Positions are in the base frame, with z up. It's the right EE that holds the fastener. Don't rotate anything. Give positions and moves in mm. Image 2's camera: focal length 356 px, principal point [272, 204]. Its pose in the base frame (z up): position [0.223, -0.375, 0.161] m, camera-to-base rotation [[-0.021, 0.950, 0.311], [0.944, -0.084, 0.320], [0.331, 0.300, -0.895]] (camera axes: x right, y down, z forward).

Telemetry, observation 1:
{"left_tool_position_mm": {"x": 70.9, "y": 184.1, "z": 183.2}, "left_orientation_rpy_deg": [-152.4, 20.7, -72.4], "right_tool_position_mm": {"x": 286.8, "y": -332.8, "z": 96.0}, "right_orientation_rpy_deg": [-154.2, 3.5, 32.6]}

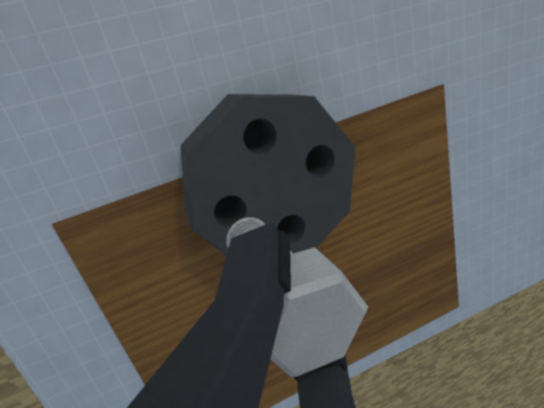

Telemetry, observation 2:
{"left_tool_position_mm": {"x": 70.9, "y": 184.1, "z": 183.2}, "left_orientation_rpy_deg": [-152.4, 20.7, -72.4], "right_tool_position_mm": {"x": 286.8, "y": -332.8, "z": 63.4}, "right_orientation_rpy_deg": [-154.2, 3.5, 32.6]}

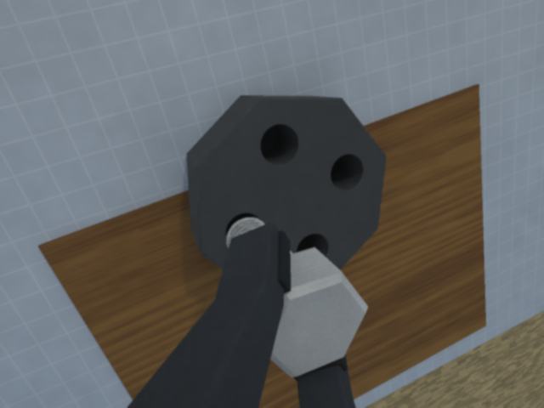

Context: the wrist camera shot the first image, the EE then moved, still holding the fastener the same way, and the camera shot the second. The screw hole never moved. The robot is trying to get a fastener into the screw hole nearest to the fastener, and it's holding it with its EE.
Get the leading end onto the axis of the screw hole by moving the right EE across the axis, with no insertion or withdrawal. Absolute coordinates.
{"x": 295.0, "y": -326.9, "z": 63.4}
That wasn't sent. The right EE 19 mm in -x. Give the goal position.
{"x": 267.8, "y": -332.8, "z": 63.4}
